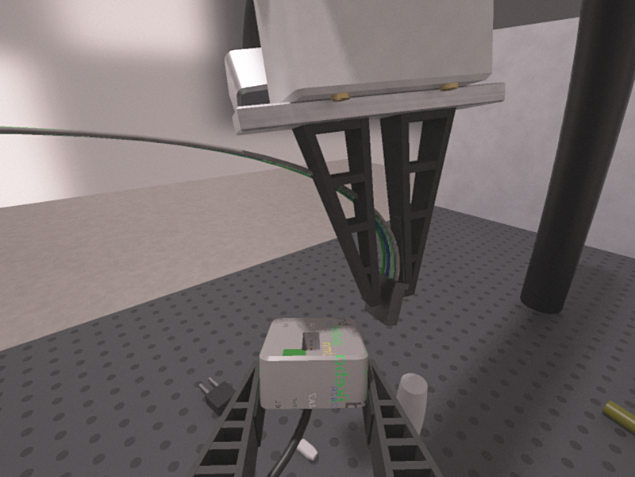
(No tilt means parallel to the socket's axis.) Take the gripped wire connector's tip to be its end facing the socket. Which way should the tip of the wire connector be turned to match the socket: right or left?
Right
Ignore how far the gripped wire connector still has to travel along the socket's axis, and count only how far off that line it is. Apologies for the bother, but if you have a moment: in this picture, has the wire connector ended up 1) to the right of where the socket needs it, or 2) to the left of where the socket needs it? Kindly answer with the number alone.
1
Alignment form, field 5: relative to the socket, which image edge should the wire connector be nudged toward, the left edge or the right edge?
Left edge
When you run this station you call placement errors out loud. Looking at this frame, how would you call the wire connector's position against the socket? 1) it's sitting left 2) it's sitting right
2
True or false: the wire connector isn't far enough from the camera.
False
